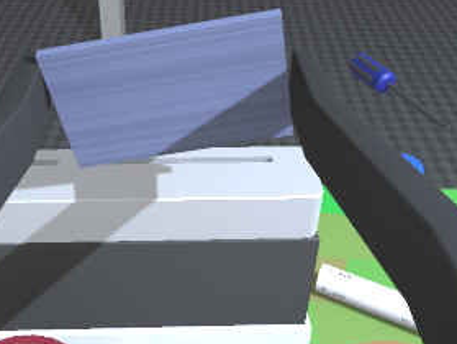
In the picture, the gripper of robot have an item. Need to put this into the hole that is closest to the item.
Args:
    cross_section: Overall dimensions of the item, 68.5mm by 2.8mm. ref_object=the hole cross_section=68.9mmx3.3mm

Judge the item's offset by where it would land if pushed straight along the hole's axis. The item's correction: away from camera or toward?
Away from the camera.

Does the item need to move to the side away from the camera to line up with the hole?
Yes

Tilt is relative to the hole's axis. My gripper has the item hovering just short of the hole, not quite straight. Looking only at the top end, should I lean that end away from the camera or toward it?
Away from the camera.

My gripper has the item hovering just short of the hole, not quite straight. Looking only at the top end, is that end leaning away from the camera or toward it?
Toward the camera.

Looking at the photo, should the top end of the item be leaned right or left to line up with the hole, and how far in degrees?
Right, 11°

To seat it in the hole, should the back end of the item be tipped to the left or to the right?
right
